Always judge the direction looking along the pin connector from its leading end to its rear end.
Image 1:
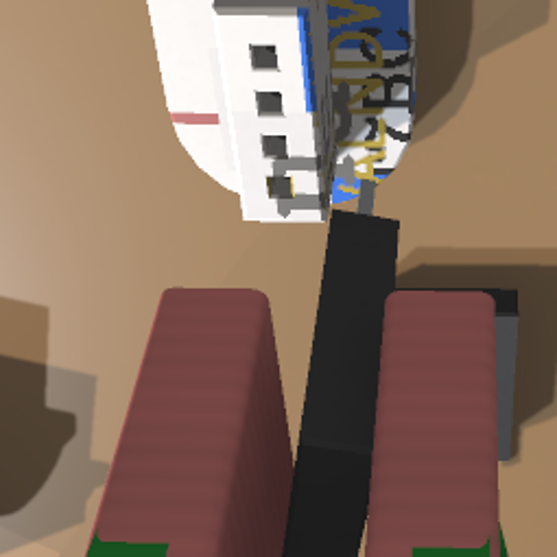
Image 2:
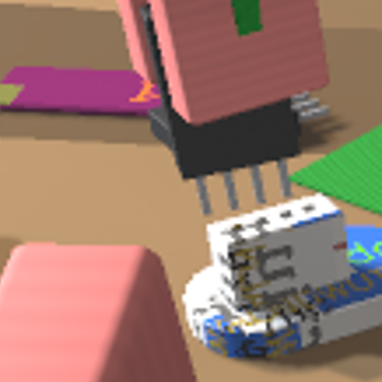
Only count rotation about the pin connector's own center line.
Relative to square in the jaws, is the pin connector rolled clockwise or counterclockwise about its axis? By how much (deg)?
Counterclockwise, 11°
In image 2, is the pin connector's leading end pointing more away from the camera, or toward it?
Away
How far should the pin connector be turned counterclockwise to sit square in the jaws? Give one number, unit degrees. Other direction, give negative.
-11
